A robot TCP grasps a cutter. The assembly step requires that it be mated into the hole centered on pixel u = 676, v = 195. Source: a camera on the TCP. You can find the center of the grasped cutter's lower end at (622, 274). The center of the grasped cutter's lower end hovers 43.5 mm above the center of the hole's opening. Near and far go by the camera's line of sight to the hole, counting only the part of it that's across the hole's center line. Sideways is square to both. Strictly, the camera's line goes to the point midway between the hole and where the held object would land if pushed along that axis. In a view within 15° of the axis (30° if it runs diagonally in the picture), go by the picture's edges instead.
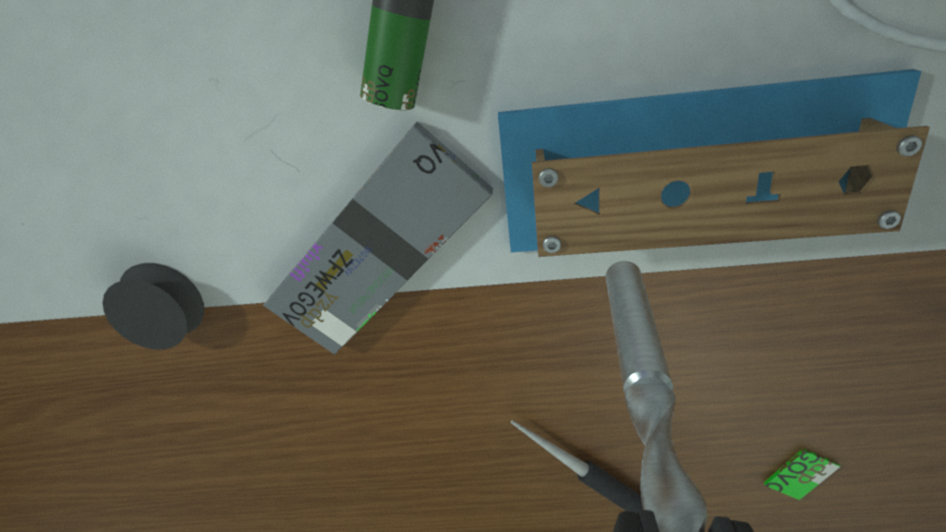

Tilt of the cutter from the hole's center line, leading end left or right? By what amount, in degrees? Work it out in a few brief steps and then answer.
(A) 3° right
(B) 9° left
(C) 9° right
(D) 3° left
Leading end at (622, 274)
50 mm back along its center line: (648, 388)
If it were straight, that would be at (664, 389)
The difference has a component of 13.8 px left
At about 4.7 px/mm, that's 13.8 / 4.7 = 2.9 mm
Its tail end leans asin(2.9 / 50) = 3° that way, so its leading end points right
So: A

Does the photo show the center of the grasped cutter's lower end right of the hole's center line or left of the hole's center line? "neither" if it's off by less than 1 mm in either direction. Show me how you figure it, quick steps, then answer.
Leading end at (622, 274), hole at (676, 195)
Gap along the axis ≈ 43.5 mm
Pushed straight in, it lands at (601, 216)
Its miss has a component of 75.6 px left
Scale that way ≈ 2.89 px/mm
Offset = 75.6 / 2.89 = 26.2 mm
So: left
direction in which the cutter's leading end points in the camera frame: [0.13, -0.48, 0.87]
